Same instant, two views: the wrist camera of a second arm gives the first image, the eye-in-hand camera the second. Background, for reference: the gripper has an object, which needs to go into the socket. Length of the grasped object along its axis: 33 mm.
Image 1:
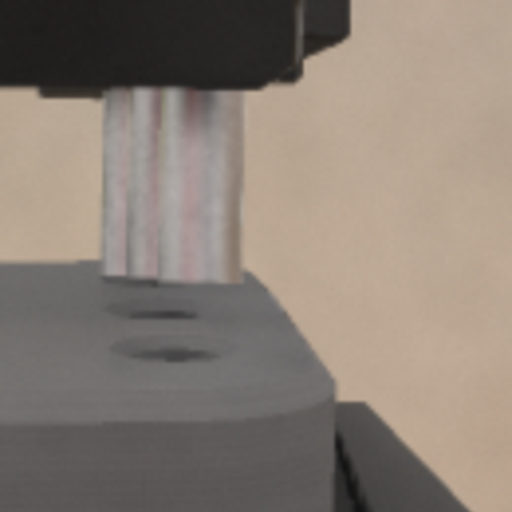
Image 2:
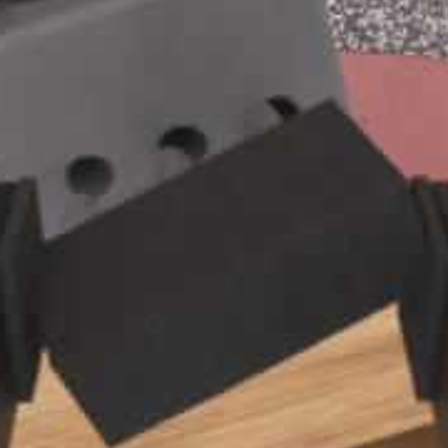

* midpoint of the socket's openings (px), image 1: (161, 308)
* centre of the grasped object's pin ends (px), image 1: (162, 278)
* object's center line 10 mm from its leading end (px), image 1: (166, 119)
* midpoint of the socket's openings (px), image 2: (183, 151)
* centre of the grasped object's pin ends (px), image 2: (169, 164)
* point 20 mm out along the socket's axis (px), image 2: (203, 240)
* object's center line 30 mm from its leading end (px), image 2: (246, 307)
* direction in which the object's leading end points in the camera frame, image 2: [-0.29, -0.50, 0.81]
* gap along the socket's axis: 2.3 mm
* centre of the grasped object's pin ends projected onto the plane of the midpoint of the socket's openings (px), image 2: (167, 155)
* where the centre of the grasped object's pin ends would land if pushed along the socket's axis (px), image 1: (162, 314)
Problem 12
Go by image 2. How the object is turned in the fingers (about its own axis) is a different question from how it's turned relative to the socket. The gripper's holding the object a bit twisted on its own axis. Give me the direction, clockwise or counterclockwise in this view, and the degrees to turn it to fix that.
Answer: Clockwise, 21°
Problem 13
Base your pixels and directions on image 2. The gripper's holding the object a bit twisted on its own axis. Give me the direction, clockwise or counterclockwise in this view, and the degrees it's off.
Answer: Counterclockwise, 21°
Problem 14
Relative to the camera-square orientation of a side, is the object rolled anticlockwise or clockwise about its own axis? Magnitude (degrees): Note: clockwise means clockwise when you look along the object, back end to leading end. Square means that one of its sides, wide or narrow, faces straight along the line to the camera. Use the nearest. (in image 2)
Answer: clockwise, 2°
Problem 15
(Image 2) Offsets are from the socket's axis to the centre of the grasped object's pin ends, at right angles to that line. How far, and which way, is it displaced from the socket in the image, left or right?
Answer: 2.0 mm left
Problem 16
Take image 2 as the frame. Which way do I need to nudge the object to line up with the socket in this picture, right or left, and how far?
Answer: Right, 2.0 mm
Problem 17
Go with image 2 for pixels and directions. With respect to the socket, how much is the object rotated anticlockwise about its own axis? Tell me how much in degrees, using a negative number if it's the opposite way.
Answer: 6
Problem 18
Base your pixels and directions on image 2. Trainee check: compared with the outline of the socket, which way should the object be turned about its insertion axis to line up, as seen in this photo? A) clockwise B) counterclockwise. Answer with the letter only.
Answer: A
